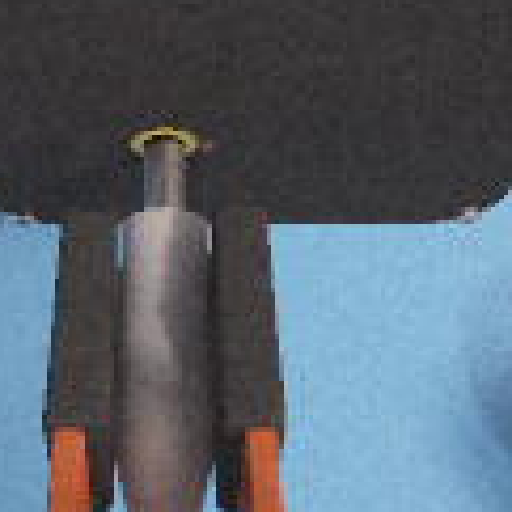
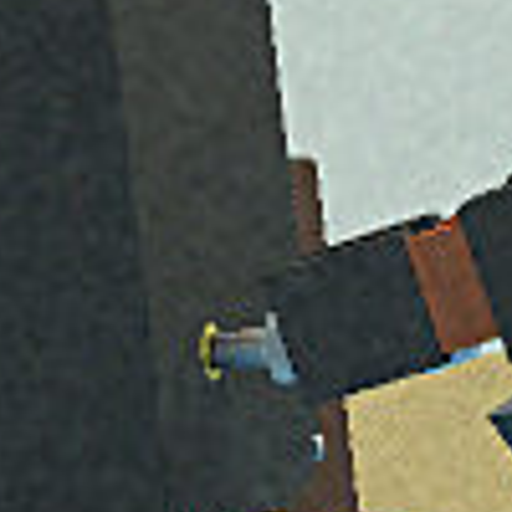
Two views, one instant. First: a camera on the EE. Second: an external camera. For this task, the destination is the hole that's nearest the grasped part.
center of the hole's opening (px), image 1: (164, 144)
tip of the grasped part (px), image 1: (164, 144)
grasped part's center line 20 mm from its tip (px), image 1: (164, 298)
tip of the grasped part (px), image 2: (213, 351)
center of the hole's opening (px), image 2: (212, 352)
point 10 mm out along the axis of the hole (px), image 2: (271, 348)
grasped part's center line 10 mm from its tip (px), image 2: (271, 346)
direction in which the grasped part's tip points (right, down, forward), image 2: [-0.94, 0.13, 0.31]
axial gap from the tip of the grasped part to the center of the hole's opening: 0 mm
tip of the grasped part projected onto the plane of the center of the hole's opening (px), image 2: (212, 351)
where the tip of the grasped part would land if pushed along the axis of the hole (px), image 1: (164, 143)
